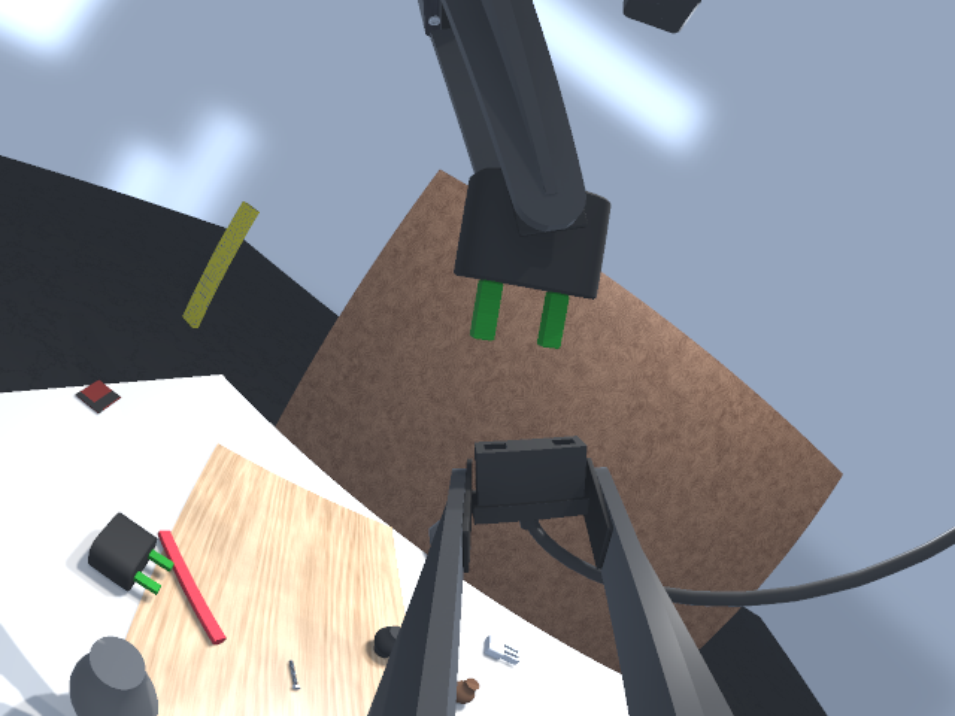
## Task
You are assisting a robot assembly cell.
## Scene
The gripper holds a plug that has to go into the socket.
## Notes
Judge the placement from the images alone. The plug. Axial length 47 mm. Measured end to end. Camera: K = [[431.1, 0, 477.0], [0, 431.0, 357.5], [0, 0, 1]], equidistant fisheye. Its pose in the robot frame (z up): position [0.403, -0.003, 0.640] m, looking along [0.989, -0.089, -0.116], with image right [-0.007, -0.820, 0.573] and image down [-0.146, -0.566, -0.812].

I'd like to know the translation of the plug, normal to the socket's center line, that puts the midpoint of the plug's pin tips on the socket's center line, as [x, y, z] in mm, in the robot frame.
[0.5, -3.5, 2.6]
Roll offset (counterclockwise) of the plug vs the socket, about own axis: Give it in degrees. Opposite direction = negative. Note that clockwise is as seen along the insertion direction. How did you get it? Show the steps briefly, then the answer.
Across its tip, its midline runs from x=471, y=337 to x=556, y=348
Matched to the socket, that would run from x=469, y=336 to x=560, y=350
So it's rolled about 14° counterclockwise
=> 14
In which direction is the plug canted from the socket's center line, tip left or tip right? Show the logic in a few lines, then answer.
Tip at x=516, y=343
30 mm back along its center line: x=532, y=243
If it were straight, that would be at x=514, y=242
The difference has a component of 18.8 px right
At about 3.39 px/mm, that's 18.8 / 3.39 = 5.5 mm
Its tail end leans asin(5.5 / 30) = 11° that way, so its tip points left
=> Left
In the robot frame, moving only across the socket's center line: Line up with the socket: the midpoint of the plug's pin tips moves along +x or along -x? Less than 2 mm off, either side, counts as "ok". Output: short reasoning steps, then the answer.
Move right ≈ 4.3 mm, along [-0.11, -0.80, 0.59]
Move farther from the camera ≈ 1.0 mm, along [0.99, -0.09, 0.07]
x: 4.3 × -0.11 + 1.0 × 0.99 = 0.5 mm
=> ok
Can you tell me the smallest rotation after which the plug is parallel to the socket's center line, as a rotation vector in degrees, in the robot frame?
[-11, 1, -1]
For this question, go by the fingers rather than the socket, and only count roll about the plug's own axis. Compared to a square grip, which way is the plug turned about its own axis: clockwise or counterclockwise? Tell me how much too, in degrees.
Counterclockwise, 16 degrees
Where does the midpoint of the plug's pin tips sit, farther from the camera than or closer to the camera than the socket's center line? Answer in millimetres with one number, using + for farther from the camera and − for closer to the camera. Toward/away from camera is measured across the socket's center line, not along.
-1.0
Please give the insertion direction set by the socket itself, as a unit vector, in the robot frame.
[0.00, -0.59, -0.81]
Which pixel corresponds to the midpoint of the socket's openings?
x=530, y=444
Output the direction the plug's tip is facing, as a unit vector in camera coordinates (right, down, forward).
[-0.16, 0.97, 0.17]
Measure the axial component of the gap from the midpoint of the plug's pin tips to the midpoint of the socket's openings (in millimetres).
32.2 mm
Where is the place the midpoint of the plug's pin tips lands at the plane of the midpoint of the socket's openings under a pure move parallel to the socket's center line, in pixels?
x=516, y=445
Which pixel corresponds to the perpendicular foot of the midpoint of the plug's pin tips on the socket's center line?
x=530, y=342
